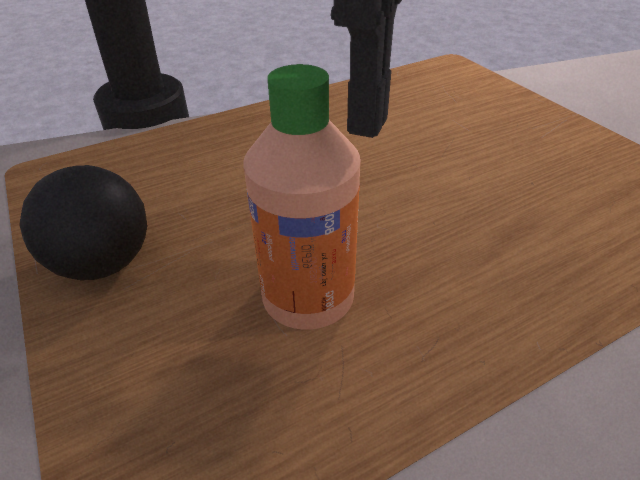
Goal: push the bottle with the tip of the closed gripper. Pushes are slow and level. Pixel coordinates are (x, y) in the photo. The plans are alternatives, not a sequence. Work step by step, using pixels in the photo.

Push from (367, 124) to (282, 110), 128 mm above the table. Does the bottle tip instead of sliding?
Center of mass: (304, 221)
The push is 128 mm up, and the edge of the base is 30 mm past the center of mass.
Tipping takes table friction over about 0.2, and most tables have more.
Answer: Yes

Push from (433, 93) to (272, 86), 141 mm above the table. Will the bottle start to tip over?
Center of mass: (304, 221)
The push is 141 mm up, and the edge of the base is 30 mm past the center of mass.
Tipping takes table friction over about 0.2, and most tables have more.
Answer: Yes.

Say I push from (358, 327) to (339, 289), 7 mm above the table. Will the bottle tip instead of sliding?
Center of mass: (304, 221)
The push is 7 mm up, and the edge of the base is 30 mm past the center of mass.
Tipping takes table friction over about 4.3, and most tables have less.
Answer: No
